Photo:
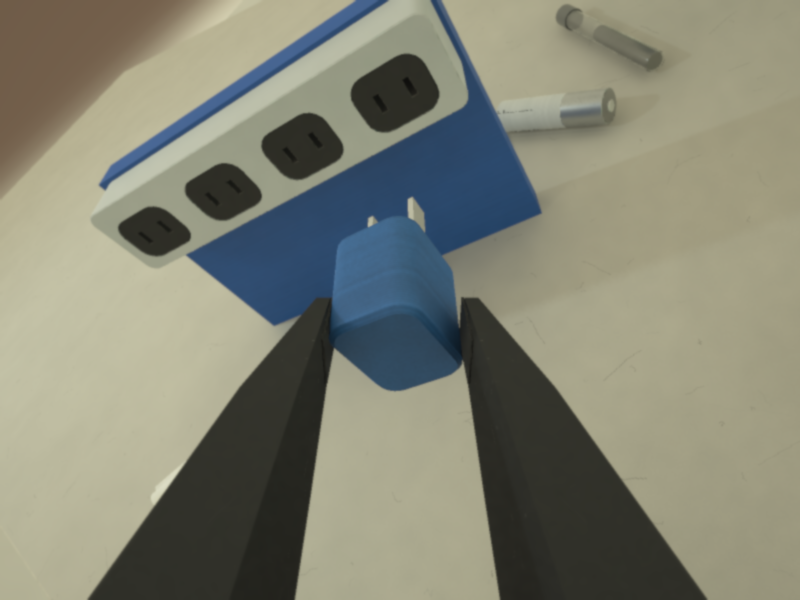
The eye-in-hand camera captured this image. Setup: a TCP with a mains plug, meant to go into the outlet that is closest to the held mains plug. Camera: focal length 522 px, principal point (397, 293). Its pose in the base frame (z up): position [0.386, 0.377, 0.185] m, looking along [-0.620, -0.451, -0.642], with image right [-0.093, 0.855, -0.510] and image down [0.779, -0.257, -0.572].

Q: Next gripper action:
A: It's lined up and straight, so push it straight in.
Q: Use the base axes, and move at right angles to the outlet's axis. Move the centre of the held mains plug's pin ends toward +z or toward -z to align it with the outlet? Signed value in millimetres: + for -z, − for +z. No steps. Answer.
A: 0
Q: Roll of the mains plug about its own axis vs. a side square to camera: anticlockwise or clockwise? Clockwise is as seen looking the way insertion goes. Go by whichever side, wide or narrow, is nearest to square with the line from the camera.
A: anticlockwise
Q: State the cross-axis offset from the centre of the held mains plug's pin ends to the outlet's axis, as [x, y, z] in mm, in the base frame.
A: [0.0, 0.0, -0.5]
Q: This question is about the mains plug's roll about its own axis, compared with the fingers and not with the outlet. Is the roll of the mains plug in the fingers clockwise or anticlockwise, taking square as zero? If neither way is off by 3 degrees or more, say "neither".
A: anticlockwise
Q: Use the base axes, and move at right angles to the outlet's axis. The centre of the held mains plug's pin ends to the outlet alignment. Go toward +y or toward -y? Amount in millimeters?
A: 0 mm
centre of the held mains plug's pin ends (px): (395, 214)
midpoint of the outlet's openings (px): (394, 95)
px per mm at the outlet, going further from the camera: 2.6
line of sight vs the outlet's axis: 27.2 degrees
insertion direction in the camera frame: [-0.01, -0.74, 0.67]
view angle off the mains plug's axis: 39.4 degrees
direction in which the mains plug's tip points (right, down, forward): [-0.01, -0.74, 0.67]
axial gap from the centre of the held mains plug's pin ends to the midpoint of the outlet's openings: 69 mm
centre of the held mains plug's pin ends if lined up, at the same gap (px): (396, 215)
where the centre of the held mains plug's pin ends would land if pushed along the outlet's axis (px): (394, 94)
